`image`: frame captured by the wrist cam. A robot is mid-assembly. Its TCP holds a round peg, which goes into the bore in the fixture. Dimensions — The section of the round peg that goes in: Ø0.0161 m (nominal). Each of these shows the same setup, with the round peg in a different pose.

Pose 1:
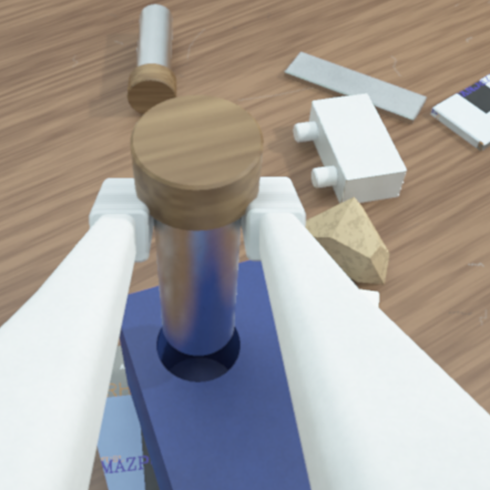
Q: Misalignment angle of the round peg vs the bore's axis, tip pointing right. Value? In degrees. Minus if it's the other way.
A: 0
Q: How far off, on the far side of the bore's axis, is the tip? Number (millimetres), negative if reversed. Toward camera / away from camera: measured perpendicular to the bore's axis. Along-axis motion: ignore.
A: 0
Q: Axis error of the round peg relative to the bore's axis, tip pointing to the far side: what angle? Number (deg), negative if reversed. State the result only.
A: 0
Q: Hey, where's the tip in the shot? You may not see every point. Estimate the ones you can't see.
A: (198, 326)
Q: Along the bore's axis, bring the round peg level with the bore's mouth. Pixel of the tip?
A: (198, 343)

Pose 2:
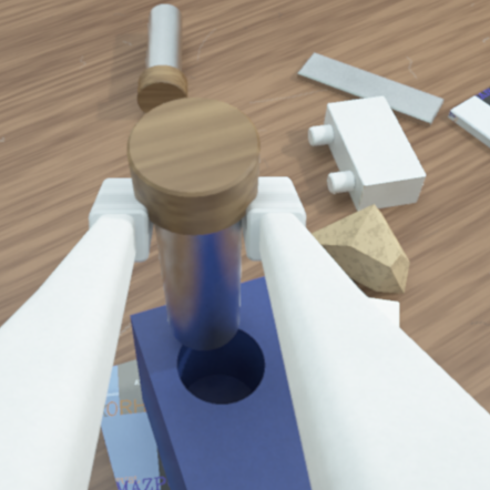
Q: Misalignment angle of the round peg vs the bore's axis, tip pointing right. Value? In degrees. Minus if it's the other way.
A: 2
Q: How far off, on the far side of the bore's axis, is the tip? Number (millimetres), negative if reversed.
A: 9
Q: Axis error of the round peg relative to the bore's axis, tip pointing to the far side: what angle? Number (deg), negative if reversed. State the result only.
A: 2
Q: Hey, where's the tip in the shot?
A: (204, 321)
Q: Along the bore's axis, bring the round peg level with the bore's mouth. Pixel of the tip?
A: (204, 328)

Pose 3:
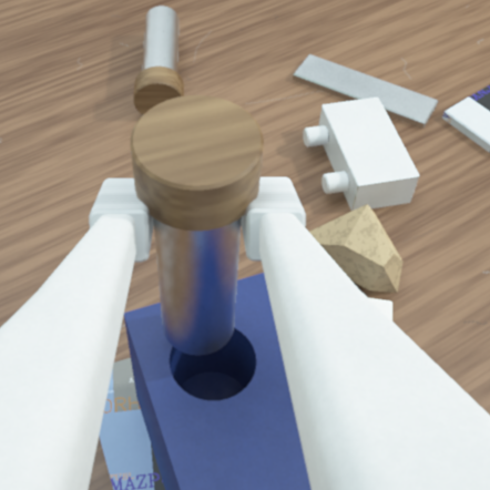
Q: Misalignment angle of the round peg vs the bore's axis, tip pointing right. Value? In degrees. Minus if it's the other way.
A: 0
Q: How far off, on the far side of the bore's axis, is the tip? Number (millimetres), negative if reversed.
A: 6
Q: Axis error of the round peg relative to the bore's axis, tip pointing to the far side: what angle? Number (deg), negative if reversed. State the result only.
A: 0
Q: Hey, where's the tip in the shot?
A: (198, 326)
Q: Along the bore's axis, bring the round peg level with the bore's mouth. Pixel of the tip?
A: (198, 337)

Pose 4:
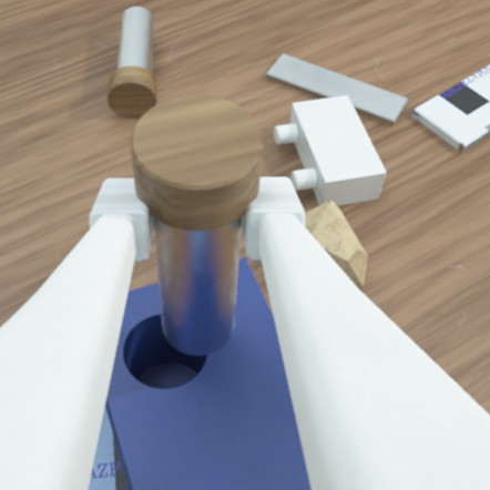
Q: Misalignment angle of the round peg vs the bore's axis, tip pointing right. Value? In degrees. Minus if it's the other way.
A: 0
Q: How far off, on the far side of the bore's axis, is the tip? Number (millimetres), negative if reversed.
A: 1
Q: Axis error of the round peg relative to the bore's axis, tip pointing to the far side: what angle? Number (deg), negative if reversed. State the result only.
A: 0
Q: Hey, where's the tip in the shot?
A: (198, 326)
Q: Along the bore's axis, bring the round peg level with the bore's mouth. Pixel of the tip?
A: (198, 343)

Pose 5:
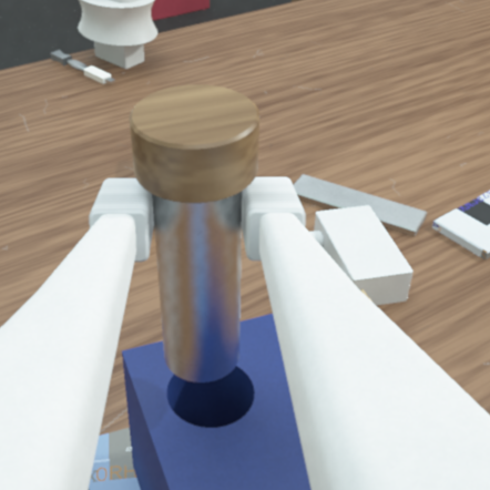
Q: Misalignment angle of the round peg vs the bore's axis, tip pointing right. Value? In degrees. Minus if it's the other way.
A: 1
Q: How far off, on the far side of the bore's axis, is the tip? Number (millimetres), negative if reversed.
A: 0
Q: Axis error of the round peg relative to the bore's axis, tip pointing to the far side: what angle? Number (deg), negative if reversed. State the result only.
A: 0
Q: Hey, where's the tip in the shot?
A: (202, 358)
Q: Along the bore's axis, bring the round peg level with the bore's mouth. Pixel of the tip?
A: (202, 391)

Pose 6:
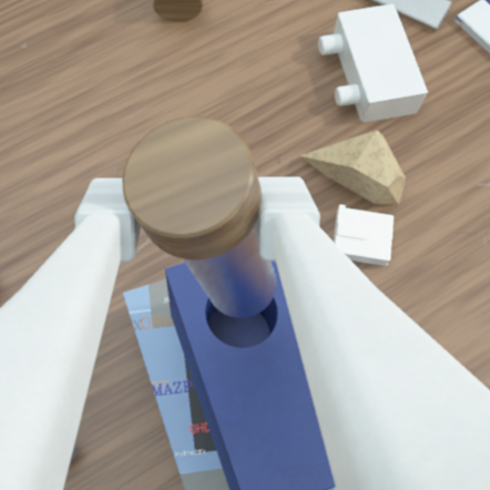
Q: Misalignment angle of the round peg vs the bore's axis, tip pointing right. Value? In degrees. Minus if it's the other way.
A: 11
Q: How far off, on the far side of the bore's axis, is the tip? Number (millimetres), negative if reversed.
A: -2
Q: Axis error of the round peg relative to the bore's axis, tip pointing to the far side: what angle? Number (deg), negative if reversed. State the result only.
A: 3
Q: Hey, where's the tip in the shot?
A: (242, 285)
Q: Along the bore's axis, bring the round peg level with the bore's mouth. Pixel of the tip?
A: (237, 320)

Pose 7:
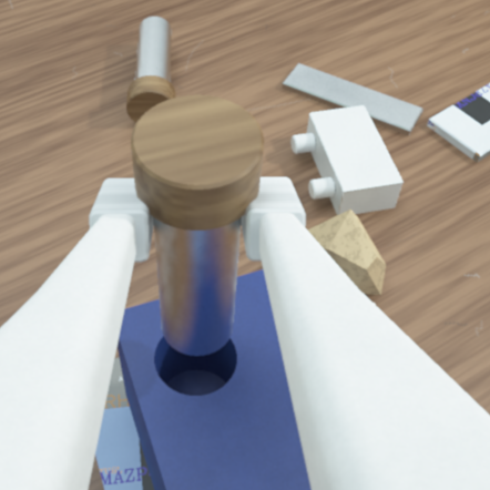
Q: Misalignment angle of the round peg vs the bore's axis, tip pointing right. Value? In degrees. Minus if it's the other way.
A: 0
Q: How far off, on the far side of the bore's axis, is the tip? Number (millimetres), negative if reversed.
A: 1
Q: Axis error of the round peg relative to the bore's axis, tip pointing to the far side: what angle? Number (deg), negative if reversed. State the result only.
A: 0
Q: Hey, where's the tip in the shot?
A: (197, 327)
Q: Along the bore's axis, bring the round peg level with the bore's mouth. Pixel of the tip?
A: (197, 353)
